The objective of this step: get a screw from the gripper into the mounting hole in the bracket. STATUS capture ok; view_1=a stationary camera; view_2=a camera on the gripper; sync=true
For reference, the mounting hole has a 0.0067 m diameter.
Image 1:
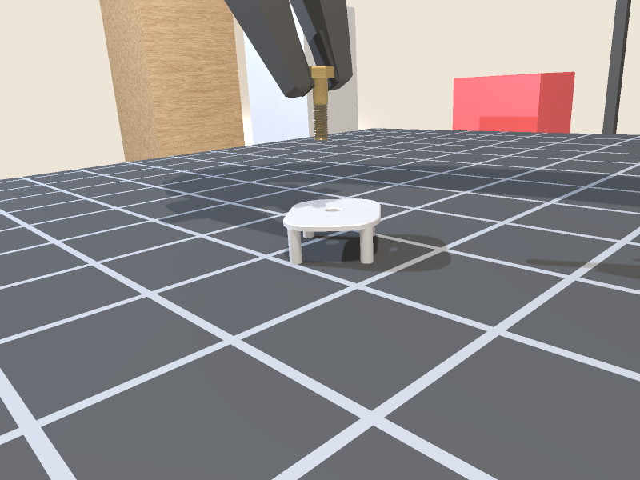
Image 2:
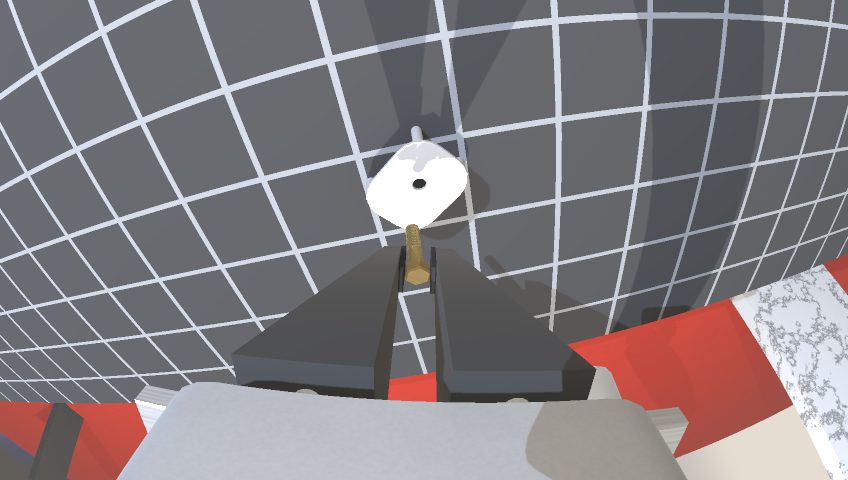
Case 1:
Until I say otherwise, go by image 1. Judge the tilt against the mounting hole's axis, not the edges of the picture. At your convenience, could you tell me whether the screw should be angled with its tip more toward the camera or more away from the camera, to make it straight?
Toward

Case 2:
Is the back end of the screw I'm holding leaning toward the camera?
Yes.
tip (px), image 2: (412, 228)
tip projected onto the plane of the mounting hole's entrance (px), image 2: (407, 189)
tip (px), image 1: (320, 139)
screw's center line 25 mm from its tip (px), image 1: (320, 73)

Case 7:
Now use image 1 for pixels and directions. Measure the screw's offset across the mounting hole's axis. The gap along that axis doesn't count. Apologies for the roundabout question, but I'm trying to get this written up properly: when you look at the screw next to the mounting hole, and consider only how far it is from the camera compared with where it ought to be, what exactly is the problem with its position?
It's too close to the camera

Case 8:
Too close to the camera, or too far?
Too close.
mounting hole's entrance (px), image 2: (419, 184)
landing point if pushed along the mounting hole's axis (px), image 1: (324, 212)
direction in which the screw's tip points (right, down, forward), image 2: [-0.10, -0.69, 0.72]
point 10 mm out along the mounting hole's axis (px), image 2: (421, 196)
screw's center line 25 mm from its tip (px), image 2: (417, 271)
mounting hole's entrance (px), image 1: (333, 209)
